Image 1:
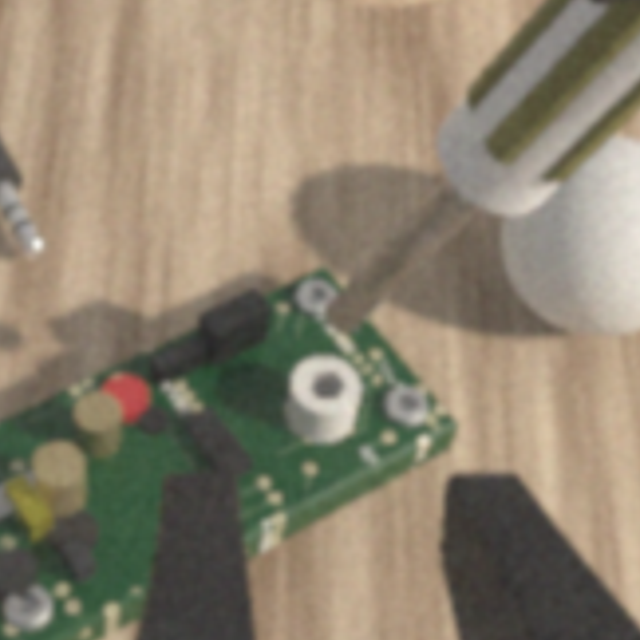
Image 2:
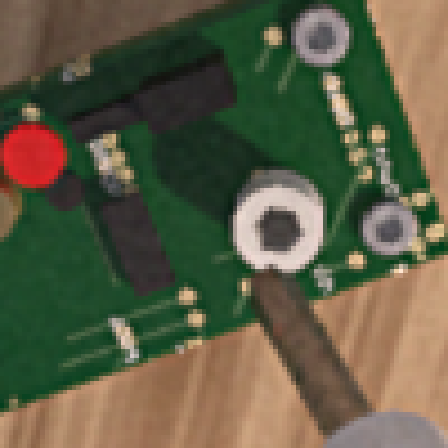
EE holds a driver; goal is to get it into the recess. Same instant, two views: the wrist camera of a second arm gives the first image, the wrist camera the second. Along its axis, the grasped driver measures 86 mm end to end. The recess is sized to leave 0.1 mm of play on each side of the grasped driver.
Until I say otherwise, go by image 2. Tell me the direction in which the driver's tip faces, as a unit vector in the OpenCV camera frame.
[-0.28, -0.57, 0.77]
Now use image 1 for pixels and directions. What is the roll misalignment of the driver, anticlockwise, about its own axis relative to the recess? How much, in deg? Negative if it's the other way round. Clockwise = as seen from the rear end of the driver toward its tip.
-20.1
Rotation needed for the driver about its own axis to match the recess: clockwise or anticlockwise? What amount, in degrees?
20.1 deg anticlockwise
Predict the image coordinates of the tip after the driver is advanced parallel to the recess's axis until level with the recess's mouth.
(323, 392)
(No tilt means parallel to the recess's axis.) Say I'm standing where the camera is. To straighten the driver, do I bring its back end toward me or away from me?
Away
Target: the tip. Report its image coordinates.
(340, 318)
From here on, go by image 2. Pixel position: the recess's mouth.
(278, 230)
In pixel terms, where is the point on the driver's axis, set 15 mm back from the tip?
(312, 360)
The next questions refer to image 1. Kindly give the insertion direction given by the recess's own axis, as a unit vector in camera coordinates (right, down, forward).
[-0.05, 0.56, 0.83]
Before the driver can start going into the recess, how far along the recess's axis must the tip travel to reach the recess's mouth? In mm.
16.4 mm
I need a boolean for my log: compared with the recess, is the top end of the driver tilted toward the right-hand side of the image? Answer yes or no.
yes
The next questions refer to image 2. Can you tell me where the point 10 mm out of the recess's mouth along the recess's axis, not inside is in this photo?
(277, 257)
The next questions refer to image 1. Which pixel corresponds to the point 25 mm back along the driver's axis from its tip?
(441, 213)
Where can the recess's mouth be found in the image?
(326, 385)
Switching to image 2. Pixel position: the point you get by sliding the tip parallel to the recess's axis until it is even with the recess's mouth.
(271, 241)
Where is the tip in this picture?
(269, 286)
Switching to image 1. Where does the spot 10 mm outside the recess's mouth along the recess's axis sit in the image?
(336, 340)
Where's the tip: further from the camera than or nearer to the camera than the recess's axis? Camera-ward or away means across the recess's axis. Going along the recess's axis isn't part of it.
nearer
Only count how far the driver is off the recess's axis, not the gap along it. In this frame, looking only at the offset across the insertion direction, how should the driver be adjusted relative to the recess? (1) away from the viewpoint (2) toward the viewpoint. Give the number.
1
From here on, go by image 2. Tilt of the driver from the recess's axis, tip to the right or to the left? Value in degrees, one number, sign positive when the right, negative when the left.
-16.3
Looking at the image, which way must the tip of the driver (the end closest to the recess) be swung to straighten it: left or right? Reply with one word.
right
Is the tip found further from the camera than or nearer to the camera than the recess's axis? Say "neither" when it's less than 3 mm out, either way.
neither
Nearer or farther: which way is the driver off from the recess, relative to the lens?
Farther
